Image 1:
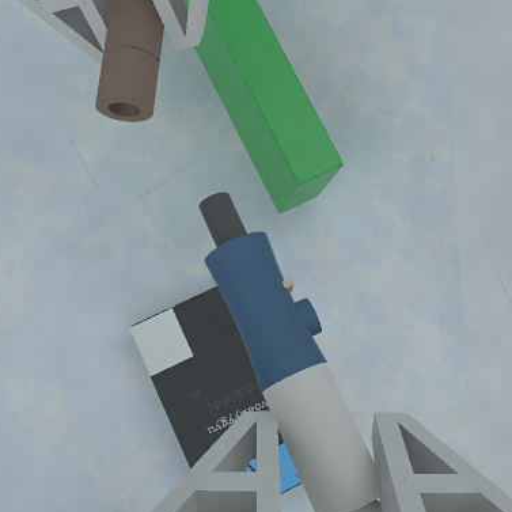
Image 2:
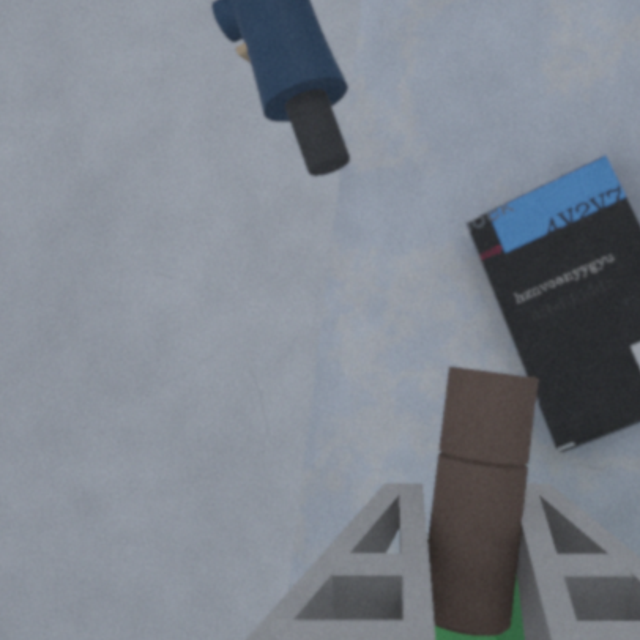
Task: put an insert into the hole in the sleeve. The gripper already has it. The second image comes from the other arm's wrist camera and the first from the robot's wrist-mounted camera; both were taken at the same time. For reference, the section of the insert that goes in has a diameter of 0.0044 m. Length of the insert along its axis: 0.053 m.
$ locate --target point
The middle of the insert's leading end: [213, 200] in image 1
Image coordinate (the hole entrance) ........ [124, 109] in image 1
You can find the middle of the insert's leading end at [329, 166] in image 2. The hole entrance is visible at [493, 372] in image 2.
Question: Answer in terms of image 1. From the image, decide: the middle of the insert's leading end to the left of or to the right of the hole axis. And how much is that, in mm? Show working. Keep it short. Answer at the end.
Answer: Tip at [213, 200], hole at [124, 109]
Gap along the axis ≈ 17.4 mm
Pushed straight in, it lands at [224, 82]
Its miss has a component of 96.1 px to the right
Scale that way ≈ 6.88 px/mm
Offset = 96.1 / 6.88 = 14.0 mm
=> right, 14.0 mm
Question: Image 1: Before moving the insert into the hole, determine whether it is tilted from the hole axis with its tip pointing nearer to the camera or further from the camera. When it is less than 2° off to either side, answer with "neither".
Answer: further
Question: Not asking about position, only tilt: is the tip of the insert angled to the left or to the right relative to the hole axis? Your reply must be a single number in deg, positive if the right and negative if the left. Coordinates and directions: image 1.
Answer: -28
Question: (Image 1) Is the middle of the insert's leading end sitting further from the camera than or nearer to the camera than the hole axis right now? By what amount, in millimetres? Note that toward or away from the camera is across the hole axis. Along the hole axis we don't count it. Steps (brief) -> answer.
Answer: Image 1: tip at [213, 200], hole at [124, 109]
Image 2: tip at [329, 166], hole at [493, 372]
Let g be the gap along the axis, d the offset away from image 1's camera, and s the offset to the right in image 1
s ≈ 14.0 mm
In image 1 it looks 9.9 mm out along the axis: 0.91 g + 0.41 d - 0.03 s = 9.9
In image 2 it looks 17.3 mm out along the axis: 1.0 g + 0.01 d = 17.3
Solving: g = 17.4 mm, d = -13.5 mm
=> nearer, 13.5 mm
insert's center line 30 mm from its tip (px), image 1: [312, 416]
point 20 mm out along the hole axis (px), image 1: [106, 234]
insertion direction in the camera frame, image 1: [0.07, -0.94, 0.33]
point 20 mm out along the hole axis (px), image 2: [516, 176]
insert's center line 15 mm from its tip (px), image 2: [281, 32]
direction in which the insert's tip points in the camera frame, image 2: [0.33, 0.91, -0.24]
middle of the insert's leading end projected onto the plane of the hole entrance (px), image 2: [303, 346]
